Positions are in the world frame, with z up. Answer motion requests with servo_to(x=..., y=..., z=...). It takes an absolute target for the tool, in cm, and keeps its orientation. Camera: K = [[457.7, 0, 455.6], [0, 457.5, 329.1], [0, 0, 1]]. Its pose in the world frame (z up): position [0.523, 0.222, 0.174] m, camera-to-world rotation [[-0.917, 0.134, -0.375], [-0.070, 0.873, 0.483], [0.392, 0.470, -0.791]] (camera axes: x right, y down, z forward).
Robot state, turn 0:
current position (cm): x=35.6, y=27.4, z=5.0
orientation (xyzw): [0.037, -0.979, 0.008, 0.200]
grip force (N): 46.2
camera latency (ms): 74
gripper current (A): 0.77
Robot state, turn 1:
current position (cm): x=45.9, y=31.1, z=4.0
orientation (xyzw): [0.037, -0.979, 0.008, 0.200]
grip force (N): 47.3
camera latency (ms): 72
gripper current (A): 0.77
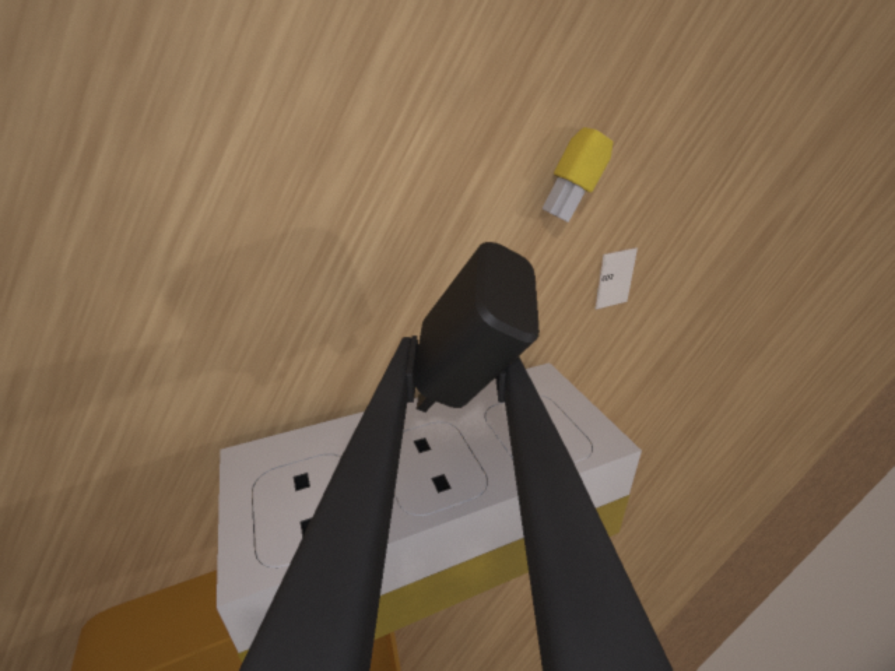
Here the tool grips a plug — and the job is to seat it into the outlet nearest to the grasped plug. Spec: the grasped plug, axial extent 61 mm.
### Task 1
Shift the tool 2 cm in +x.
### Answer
servo_to(x=47.9, y=31.1, z=4.0)

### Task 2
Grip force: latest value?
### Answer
47.3 N

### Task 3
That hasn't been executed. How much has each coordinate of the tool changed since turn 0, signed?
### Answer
x=10.3, y=3.7, z=-1.0
